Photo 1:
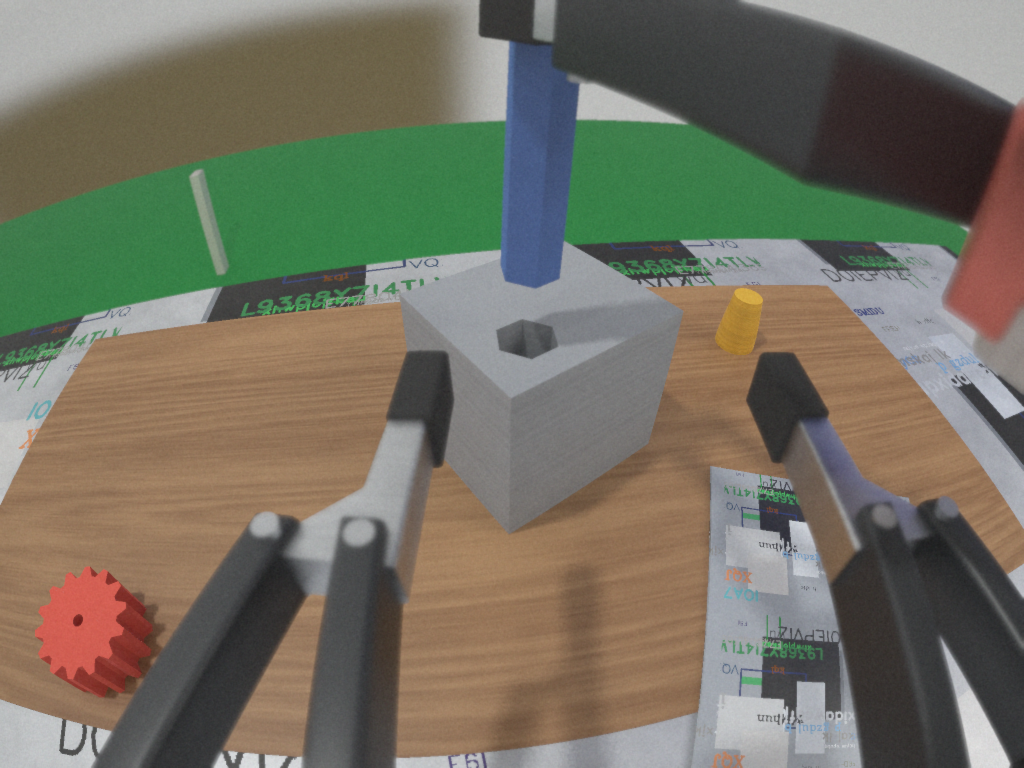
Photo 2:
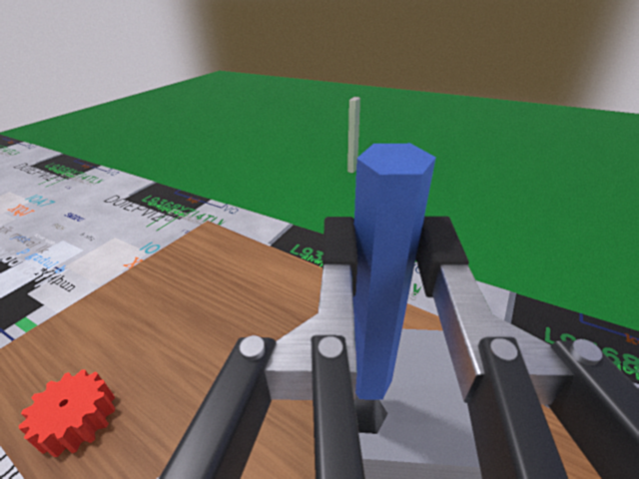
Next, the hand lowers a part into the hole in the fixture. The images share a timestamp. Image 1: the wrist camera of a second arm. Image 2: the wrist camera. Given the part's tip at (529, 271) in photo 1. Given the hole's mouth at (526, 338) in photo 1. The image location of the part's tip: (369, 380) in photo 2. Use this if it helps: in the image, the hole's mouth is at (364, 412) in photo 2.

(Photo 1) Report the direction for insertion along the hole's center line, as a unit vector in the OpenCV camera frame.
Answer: [-0.01, 0.75, 0.67]

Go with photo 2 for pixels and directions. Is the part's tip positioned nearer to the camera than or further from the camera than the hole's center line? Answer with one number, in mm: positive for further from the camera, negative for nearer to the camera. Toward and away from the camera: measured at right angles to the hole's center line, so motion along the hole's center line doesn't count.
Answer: 1.5

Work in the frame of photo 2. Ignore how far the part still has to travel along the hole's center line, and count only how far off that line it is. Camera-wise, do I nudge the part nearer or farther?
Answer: nearer

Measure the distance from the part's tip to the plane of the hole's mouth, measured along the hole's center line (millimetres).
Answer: 24.3

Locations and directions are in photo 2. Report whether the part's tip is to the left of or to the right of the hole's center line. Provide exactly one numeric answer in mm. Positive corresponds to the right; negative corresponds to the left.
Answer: 1.1

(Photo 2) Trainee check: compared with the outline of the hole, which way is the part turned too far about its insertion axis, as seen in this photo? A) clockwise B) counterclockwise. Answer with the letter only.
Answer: B

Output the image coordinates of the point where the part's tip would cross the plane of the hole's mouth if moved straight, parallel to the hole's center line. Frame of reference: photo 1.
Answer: (527, 334)

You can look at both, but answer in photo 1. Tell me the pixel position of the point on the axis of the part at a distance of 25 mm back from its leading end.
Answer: (534, 197)

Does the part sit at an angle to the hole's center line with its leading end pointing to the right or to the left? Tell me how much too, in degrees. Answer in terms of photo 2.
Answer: 0°

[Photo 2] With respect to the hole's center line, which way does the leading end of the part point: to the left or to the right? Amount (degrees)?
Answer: 0°

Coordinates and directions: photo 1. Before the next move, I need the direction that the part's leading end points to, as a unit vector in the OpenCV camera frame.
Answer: [-0.04, 0.72, 0.69]

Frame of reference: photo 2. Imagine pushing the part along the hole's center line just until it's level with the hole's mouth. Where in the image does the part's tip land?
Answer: (366, 409)

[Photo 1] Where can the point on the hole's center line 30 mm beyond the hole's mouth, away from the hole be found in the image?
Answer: (529, 258)

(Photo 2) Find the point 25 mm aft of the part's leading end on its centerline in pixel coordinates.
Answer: (373, 347)

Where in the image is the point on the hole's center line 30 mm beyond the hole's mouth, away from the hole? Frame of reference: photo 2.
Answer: (367, 375)

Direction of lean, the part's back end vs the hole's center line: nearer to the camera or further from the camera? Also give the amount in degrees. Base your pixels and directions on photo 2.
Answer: 3° nearer
